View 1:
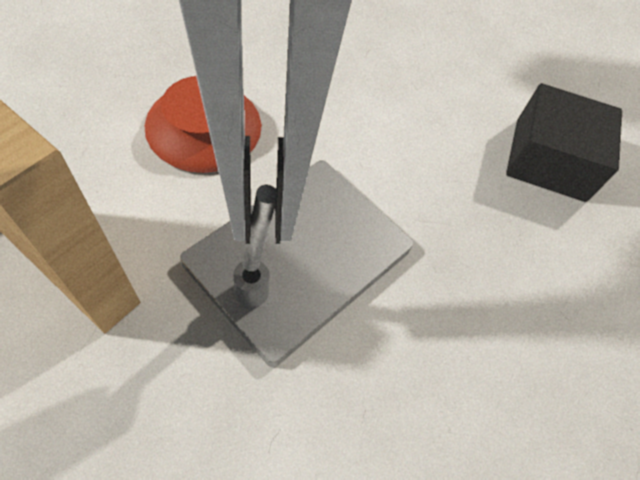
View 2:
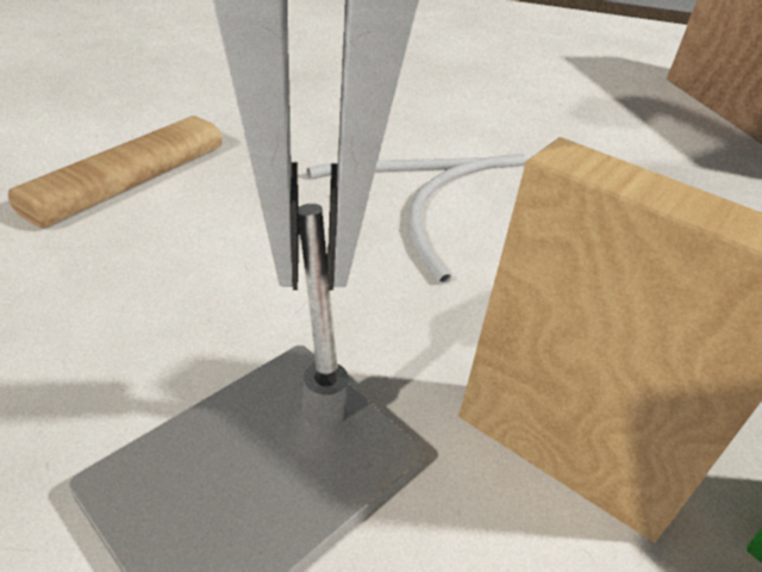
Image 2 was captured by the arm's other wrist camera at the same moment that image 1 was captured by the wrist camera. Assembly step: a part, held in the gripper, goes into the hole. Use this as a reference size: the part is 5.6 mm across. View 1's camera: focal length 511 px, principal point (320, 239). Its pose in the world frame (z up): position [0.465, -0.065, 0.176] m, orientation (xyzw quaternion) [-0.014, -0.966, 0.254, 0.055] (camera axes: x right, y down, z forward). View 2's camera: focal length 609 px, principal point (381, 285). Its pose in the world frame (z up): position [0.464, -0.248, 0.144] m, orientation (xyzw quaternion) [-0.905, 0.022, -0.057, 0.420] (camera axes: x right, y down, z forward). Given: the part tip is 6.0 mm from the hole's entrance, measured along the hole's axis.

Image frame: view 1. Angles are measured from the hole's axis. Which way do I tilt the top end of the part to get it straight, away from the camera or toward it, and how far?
Away from the camera, 5 degrees
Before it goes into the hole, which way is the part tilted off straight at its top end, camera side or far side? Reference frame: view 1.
Camera side
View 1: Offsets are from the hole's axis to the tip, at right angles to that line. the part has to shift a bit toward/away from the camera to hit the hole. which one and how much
toward, 1.4 mm
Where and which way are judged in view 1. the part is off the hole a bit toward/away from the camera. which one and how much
away, 1.4 mm
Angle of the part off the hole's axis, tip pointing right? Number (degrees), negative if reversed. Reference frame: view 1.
-6
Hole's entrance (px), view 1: (251, 275)
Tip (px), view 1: (251, 263)
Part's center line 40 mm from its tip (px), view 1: (264, 204)
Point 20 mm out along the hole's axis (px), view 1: (250, 246)
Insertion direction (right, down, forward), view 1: [-0.10, 0.49, 0.87]
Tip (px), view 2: (326, 365)
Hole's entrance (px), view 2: (326, 377)
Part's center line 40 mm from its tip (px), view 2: (312, 231)
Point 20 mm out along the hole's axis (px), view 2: (328, 322)
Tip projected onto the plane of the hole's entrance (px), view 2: (326, 381)
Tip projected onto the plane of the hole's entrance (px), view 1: (251, 271)
